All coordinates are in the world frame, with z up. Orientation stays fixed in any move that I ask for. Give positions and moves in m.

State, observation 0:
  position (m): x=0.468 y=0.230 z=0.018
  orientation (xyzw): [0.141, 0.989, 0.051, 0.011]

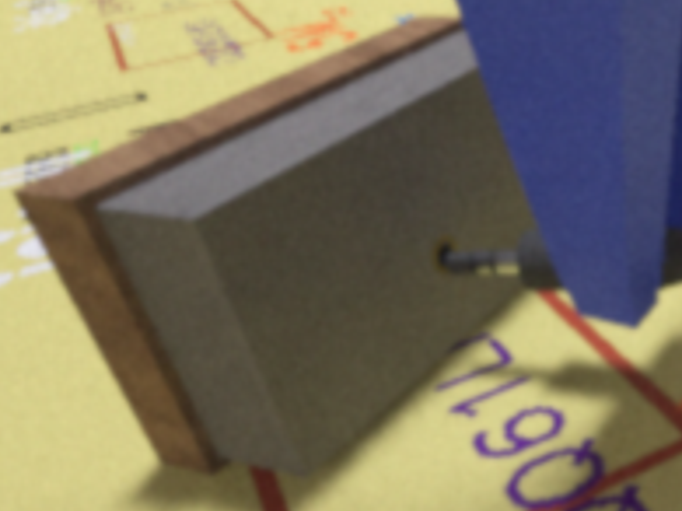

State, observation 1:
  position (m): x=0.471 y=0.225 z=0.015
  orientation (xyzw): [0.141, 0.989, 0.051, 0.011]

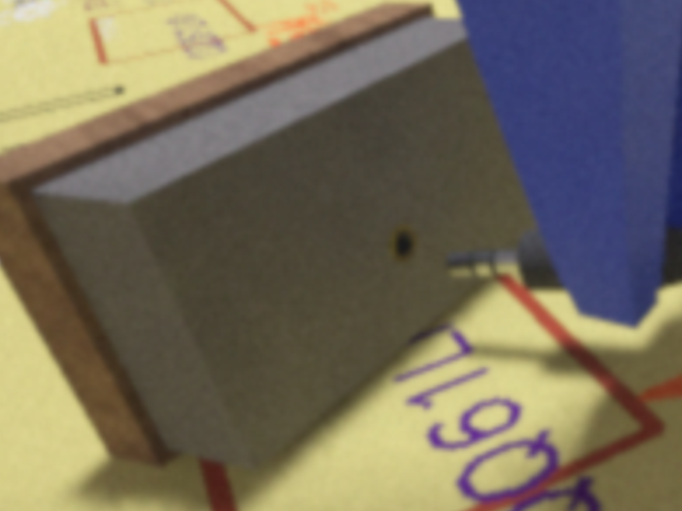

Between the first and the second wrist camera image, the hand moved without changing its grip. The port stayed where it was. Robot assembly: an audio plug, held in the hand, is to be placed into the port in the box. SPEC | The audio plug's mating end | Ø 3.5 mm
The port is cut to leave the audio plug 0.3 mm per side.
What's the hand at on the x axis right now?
0.471 m
